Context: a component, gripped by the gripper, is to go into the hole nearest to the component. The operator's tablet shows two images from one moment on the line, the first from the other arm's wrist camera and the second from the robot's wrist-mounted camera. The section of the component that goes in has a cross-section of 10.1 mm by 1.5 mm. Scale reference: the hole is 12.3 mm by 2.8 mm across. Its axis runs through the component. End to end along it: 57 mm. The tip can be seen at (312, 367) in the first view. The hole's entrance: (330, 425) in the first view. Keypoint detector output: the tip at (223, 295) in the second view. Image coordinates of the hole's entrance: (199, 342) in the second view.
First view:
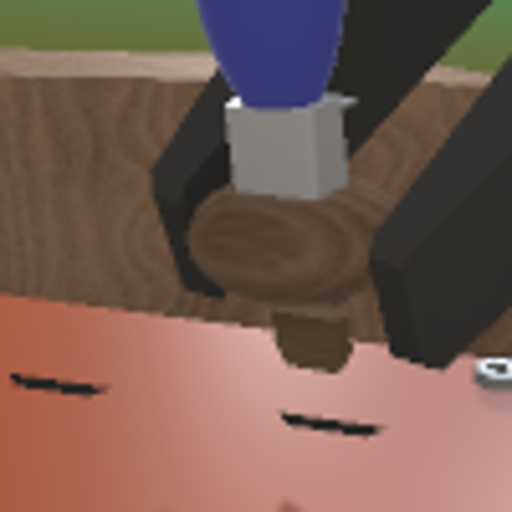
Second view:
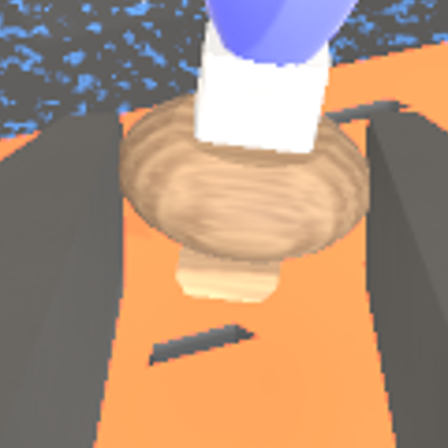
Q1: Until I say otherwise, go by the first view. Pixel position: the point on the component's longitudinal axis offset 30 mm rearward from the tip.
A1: (281, 99)

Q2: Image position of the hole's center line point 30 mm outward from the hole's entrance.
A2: (341, 163)

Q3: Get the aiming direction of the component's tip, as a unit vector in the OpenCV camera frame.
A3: [0.11, 0.96, 0.27]

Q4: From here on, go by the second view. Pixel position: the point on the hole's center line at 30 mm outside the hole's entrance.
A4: (196, 105)

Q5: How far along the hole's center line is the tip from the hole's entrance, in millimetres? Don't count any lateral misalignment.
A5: 6 mm

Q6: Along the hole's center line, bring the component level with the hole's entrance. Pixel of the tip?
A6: (223, 341)

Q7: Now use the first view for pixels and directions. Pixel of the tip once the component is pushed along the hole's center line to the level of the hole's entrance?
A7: (310, 419)

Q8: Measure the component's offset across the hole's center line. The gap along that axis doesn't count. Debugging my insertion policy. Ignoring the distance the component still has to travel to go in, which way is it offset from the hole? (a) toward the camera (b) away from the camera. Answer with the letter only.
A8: b

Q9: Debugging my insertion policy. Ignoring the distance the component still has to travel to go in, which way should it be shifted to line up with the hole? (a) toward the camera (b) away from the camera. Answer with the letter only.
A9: a

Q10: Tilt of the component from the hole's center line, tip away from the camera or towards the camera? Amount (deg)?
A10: towards, 2 degrees

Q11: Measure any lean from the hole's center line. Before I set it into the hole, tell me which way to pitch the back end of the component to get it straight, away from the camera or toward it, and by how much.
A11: Toward the camera by 2°

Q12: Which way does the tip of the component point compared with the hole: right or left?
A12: Right

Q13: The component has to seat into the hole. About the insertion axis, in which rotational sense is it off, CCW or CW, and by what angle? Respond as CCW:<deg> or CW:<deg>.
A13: CW:21

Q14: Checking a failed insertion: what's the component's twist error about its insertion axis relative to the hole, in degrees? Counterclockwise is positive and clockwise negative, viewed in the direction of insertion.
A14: -21°

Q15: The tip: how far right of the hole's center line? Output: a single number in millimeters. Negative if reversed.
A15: -2

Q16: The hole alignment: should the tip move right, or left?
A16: right
